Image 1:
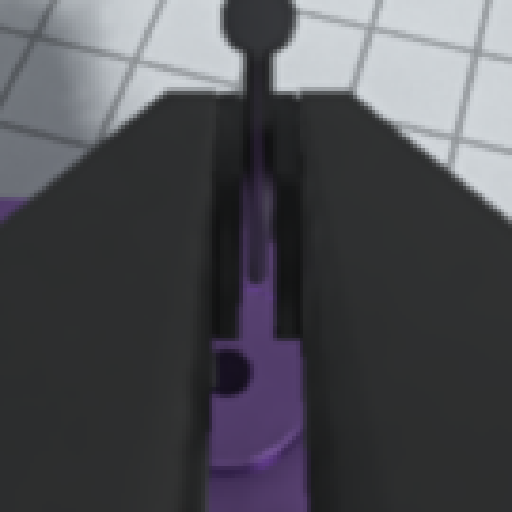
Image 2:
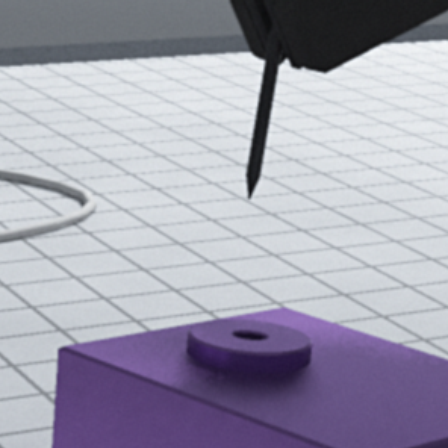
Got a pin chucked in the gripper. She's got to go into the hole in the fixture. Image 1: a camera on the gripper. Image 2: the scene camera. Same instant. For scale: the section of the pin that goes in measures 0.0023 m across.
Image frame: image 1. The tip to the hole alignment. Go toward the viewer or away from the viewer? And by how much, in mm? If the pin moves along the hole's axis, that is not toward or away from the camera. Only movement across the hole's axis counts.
0.3 mm away
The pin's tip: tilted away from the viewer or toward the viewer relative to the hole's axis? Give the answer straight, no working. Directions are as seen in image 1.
away
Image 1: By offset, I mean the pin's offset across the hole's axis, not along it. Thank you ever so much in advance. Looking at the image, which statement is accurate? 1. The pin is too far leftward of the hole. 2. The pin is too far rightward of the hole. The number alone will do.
2
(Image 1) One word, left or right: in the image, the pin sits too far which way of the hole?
right
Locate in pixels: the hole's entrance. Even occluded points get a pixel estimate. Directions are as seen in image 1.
(226, 370)
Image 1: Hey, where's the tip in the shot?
(256, 283)
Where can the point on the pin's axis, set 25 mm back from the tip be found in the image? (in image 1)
(257, 173)
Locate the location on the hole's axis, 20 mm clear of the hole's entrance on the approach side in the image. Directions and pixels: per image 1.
(223, 280)
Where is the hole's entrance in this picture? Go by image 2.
(250, 335)
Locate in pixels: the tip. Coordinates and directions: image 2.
(249, 199)
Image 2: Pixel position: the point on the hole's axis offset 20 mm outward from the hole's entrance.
(262, 203)
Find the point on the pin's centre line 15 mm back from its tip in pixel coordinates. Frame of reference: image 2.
(266, 97)
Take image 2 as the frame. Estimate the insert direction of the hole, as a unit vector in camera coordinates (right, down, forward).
[-0.09, 0.96, 0.26]
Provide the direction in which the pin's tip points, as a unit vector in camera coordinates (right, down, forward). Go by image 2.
[-0.17, 0.97, 0.18]
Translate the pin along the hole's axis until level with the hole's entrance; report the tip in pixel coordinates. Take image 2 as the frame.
(237, 329)
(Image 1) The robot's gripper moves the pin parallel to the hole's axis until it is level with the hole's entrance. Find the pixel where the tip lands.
(256, 372)
